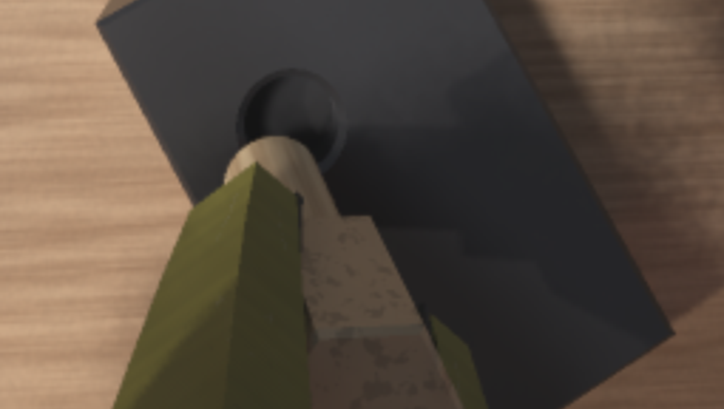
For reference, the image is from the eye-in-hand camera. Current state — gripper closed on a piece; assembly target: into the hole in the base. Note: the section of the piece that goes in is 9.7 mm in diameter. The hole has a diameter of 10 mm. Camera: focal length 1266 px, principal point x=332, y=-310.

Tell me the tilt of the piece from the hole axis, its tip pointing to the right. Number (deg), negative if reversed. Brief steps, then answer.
Tip at x=271, y=181
30 mm back along its center line: x=342, y=371
If it were straight, that would be at x=289, y=281
The difference has a component of 54.1 px to the right
At about 12.56 px/mm, that's 54.1 / 12.56 = 4.3 mm
Its rear end leans asin(4.3 / 30) = 8° that way, so its tip points to the left
So: -8

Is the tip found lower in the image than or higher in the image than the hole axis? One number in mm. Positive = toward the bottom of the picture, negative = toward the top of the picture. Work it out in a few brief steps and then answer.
Tip at x=271, y=181, hole at x=291, y=126
Gap along the axis ≈ 1.5 mm
Pushed straight in, it lands at x=270, y=177
Its miss has a component of 51.0 px toward the bottom of the picture
Scale that way ≈ 9.97 px/mm
Offset = 51.0 / 9.97 = 5.1 mm
So: +5.1

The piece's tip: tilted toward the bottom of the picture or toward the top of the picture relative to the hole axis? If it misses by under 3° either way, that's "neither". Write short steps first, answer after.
Tip at x=271, y=181
30 mm back along its center line: x=342, y=371
If it were straight, that would be at x=289, y=281
The difference has a component of 98.0 px toward the bottom of the picture
At about 13.27 px/mm, that's 98.0 / 13.27 = 7.4 mm
Its rear end leans asin(7.4 / 30) = 14° that way, so its tip points toward the top of the picture
So: Up
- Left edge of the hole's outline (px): x=244, y=127
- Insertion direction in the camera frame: [-0.10, 0.12, 0.99]
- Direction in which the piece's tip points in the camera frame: [-0.23, -0.13, 0.96]
